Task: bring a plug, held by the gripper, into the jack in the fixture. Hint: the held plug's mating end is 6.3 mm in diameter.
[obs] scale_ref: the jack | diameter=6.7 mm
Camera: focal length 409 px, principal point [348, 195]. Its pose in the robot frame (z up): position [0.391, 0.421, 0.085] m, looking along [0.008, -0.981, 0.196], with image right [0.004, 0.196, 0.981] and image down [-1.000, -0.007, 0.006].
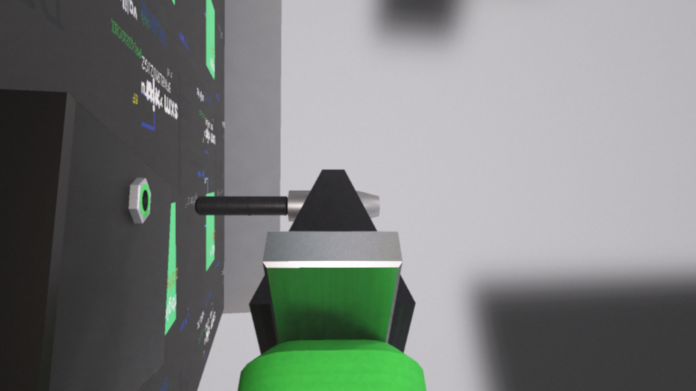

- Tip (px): [197, 205]
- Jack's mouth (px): [145, 200]
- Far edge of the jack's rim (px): [148, 200]
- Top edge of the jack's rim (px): [145, 189]
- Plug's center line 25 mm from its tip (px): [274, 205]
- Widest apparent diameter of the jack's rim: 22 px
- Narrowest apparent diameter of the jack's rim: 6 px
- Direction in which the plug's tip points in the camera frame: [-1.00, 0.00, -0.04]
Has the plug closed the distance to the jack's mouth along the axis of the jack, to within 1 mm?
No
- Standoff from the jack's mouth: 14.1 mm
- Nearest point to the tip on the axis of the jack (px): [193, 200]
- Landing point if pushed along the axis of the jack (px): [150, 205]
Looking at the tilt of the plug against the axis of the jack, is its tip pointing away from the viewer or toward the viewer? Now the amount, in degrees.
9° away
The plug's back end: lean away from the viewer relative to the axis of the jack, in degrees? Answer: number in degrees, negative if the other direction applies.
-9
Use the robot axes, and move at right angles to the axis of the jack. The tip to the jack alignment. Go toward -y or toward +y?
+y
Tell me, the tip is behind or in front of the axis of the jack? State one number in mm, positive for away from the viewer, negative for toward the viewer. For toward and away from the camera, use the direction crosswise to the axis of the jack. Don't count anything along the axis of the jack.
6.2
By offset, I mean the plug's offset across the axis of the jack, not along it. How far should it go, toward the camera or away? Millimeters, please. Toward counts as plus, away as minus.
+6.2 mm
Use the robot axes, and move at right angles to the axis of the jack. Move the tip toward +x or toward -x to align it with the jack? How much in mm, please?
1.7 mm +x
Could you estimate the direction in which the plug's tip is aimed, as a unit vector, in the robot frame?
[0.00, -0.16, -0.99]
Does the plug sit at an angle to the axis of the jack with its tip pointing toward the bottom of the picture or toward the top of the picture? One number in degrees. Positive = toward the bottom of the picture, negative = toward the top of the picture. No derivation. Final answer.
0
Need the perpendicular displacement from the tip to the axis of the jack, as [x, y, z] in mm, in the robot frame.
[1.7, 6.2, 0.0]
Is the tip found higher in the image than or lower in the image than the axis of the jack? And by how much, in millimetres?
1.6 mm lower
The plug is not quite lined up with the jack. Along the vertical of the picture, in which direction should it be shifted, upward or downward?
Upward
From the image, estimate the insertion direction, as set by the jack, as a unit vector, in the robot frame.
[0.00, 0.00, -1.00]
